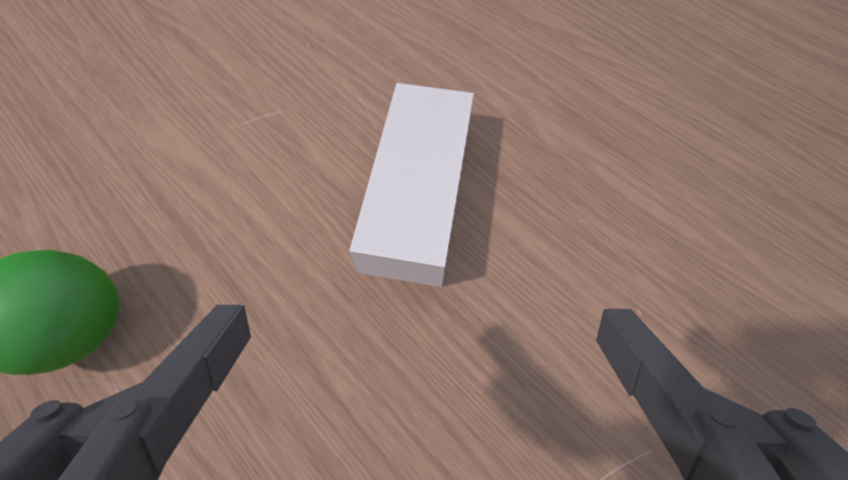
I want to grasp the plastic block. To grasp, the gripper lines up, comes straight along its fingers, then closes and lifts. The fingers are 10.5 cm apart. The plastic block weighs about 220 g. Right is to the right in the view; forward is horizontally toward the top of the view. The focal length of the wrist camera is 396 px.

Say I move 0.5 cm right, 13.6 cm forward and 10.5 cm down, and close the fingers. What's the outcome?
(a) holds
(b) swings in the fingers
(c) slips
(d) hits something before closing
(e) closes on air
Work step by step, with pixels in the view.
Open fingertips: [353, 161] and [506, 162]
Their height above the table: 1.5 cm
Way in: clear.
The fingers overlap it by 3.7 cm from their tips.
Width at the pads: 5.5 cm
Once gripped, the pads press on it about 5° from head-on.
Weight: about 220 g
Center of mass: [418, 179]
The pads can hold that.
Answer: a
